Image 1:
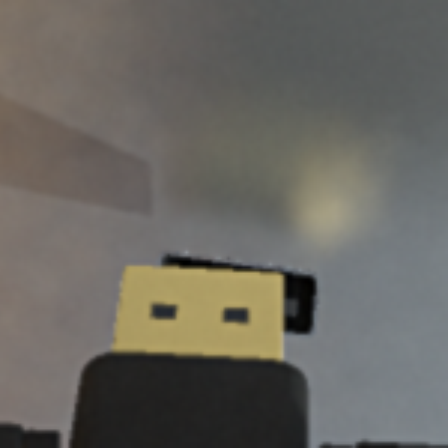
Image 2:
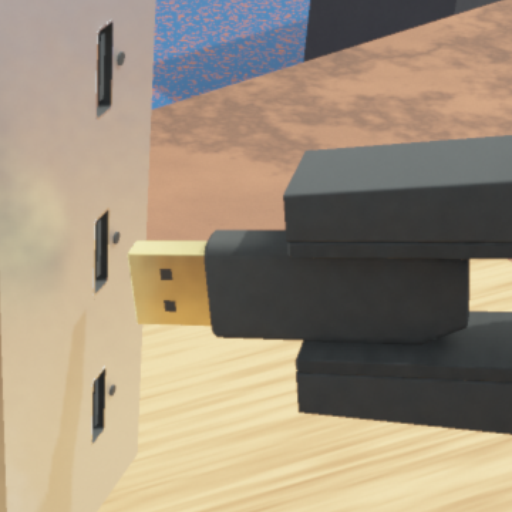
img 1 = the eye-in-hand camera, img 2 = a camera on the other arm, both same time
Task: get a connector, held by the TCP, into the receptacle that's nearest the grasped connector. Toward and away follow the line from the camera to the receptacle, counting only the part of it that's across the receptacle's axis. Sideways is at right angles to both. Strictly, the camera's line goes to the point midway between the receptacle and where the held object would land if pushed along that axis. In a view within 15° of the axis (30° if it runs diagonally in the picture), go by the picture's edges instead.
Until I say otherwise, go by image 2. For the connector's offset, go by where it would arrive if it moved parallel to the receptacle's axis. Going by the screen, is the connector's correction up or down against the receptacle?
The correction is up on the screen.
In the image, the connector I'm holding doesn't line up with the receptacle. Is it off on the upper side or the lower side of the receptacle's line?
lower
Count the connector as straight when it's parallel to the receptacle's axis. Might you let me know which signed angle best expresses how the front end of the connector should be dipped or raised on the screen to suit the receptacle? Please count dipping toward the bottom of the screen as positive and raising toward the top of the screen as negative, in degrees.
-11°
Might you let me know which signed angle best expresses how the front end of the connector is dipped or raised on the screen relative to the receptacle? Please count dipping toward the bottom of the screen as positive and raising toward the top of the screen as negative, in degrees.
+11°
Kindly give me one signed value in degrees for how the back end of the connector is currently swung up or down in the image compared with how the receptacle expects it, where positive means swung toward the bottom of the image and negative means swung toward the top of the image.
-11°
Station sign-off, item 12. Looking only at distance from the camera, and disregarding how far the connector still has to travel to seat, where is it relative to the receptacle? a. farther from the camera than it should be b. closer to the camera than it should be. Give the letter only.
b
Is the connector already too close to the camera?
Yes
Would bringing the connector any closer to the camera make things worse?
Yes
